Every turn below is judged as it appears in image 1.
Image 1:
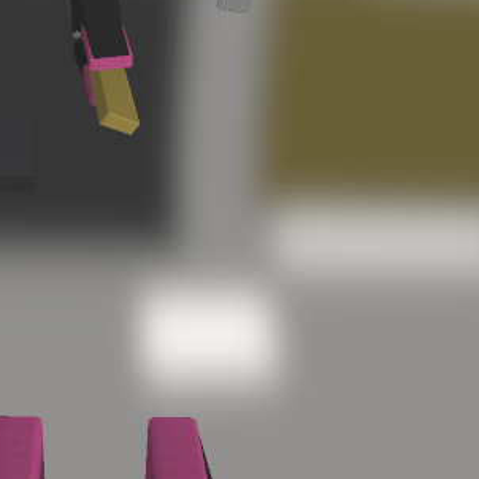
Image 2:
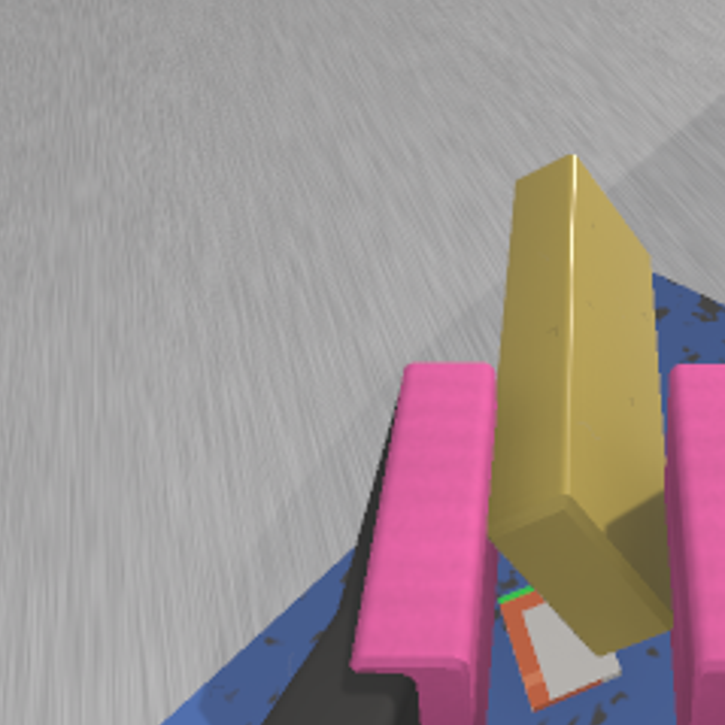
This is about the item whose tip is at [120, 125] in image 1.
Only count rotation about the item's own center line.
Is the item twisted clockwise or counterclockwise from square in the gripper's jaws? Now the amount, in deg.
31 degrees clockwise
